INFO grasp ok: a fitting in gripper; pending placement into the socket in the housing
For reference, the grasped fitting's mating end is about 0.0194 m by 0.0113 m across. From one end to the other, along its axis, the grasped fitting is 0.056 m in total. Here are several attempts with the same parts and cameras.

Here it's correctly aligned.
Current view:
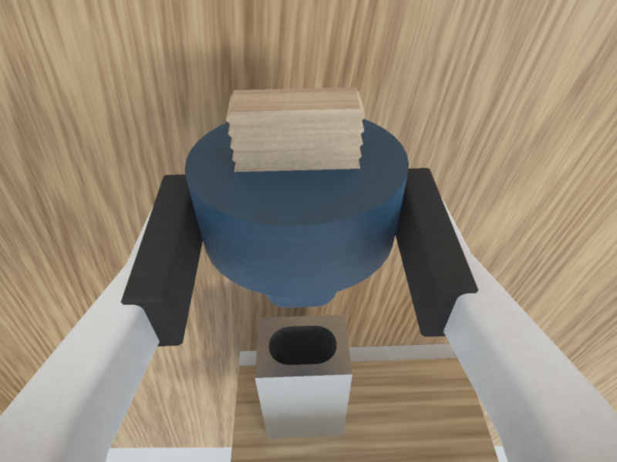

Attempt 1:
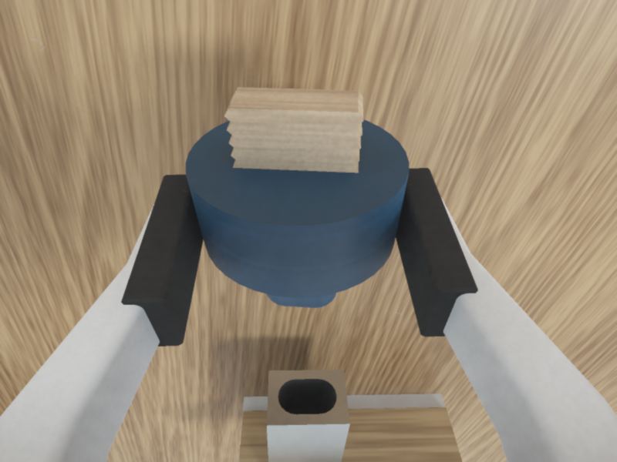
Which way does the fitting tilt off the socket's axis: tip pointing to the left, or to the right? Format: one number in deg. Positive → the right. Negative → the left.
2
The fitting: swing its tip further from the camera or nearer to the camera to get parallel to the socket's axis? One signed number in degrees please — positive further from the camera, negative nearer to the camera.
-5
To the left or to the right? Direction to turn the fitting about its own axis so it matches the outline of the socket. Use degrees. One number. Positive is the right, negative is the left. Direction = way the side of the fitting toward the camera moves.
6
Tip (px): [301, 290]
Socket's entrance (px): [307, 396]

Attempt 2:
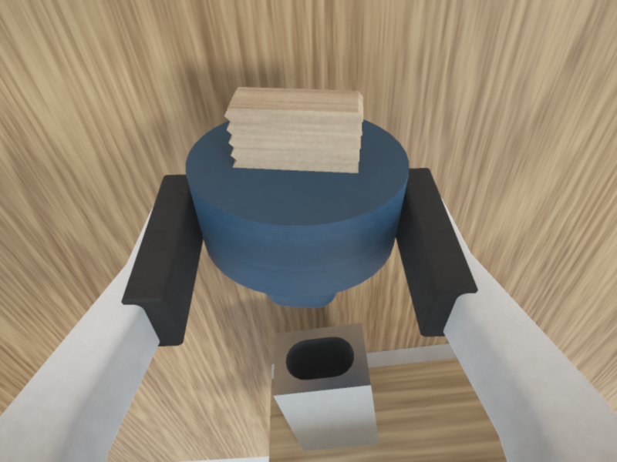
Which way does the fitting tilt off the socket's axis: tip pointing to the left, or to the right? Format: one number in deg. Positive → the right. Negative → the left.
-9
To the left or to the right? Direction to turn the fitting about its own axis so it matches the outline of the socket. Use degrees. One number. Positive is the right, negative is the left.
7
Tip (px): [301, 290]
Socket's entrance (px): [319, 357]

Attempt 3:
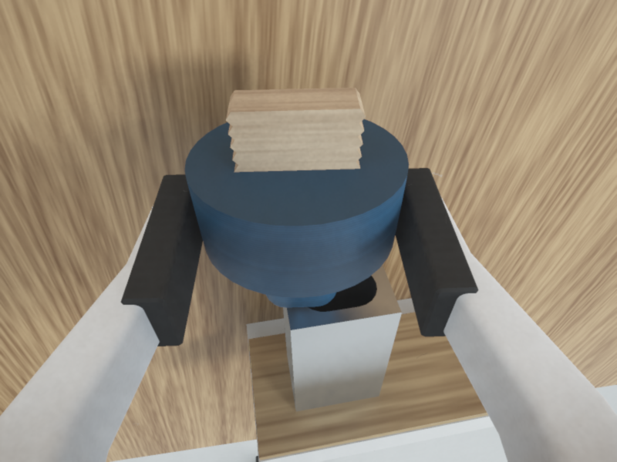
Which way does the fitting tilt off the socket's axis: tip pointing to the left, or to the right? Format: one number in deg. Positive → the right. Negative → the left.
0
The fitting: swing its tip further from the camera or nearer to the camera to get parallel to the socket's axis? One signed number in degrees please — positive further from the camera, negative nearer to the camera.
0
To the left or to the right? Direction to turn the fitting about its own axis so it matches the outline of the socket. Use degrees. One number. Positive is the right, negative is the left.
8
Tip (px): [301, 290]
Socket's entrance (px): [337, 288]

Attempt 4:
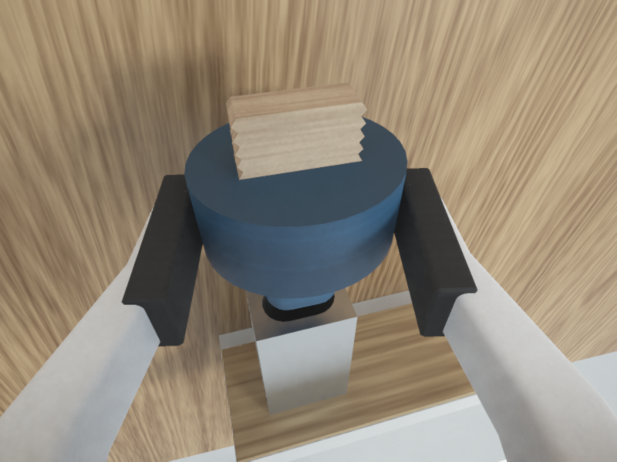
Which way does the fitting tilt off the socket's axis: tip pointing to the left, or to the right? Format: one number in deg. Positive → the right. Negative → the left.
0
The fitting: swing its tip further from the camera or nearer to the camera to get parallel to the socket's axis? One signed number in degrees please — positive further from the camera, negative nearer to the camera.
0
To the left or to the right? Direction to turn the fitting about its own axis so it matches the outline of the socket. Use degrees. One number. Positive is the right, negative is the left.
1
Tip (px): [301, 290]
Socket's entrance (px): [298, 298]

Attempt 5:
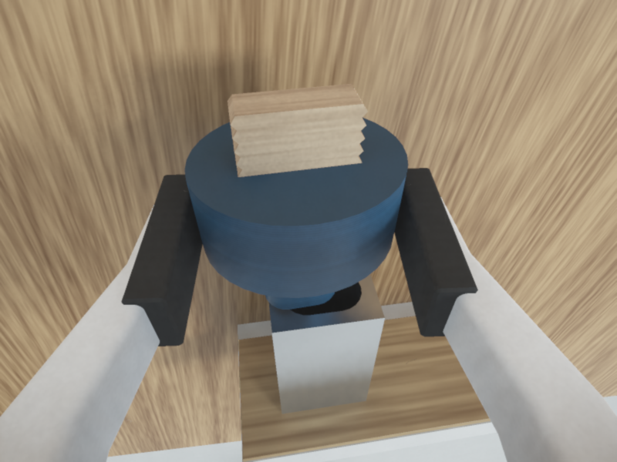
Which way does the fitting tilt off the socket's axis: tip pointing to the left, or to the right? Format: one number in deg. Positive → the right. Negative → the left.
0
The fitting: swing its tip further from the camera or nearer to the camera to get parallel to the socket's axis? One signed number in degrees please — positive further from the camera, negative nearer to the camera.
0
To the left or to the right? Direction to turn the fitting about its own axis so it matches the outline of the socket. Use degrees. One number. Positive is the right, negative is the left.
-2
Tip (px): [300, 290]
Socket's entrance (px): [322, 292]

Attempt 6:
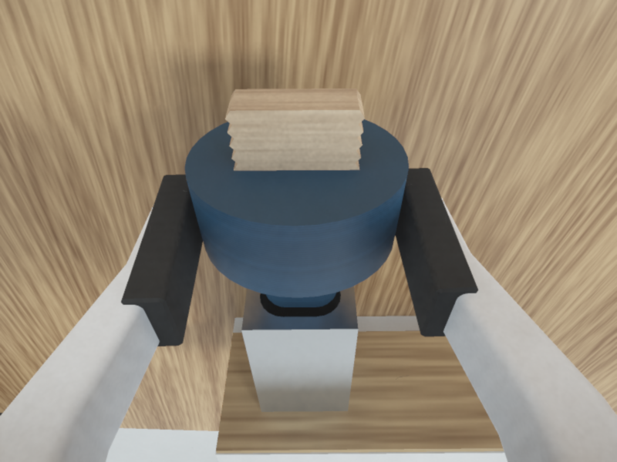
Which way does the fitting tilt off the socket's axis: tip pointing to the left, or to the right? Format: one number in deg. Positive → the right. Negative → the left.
-1
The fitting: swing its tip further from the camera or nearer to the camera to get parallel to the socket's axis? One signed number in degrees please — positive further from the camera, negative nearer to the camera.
0
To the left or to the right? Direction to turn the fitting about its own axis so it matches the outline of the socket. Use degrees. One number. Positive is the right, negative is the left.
0
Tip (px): [301, 290]
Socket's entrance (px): [300, 295]

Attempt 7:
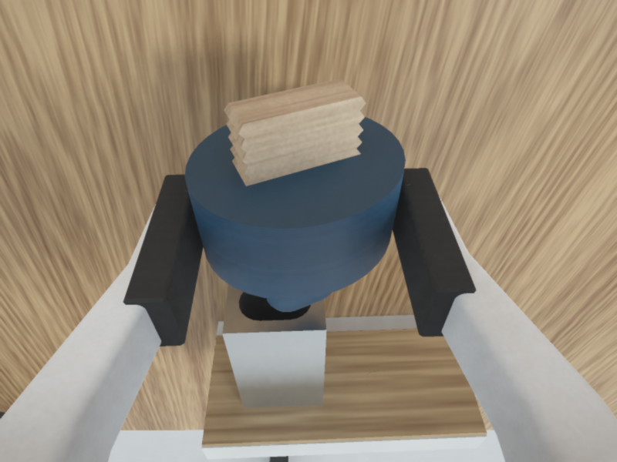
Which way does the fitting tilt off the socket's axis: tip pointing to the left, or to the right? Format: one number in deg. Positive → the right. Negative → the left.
0
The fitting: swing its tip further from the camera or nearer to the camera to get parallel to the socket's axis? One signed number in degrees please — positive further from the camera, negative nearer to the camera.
0
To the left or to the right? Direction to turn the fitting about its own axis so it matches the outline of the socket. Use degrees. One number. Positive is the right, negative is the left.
-23
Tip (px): [300, 290]
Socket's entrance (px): [275, 300]
